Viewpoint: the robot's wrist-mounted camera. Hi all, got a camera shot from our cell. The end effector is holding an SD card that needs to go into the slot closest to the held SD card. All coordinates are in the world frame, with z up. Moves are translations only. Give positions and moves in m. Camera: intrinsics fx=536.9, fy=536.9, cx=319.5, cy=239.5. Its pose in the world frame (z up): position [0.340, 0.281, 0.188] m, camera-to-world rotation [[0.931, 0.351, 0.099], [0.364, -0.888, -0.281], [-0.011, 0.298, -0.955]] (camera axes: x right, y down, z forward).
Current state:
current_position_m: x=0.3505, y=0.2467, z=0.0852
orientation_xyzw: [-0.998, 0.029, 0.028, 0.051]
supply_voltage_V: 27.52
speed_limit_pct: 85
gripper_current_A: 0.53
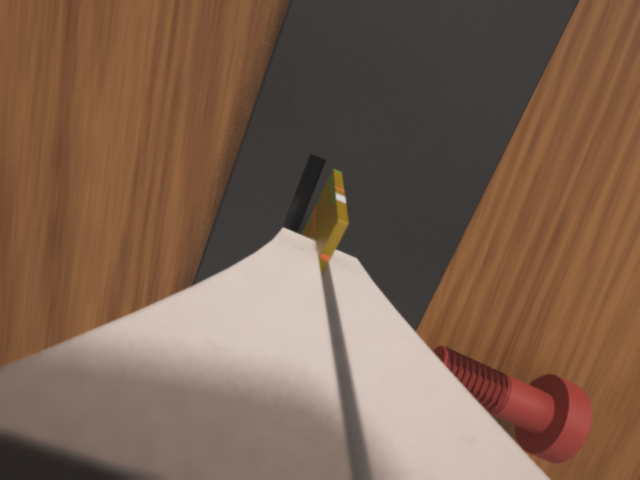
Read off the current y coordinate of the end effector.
0.2467
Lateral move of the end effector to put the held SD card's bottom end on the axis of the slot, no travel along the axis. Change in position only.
x=-0.0039, y=-0.0018, z=0.0000
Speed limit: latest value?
85%
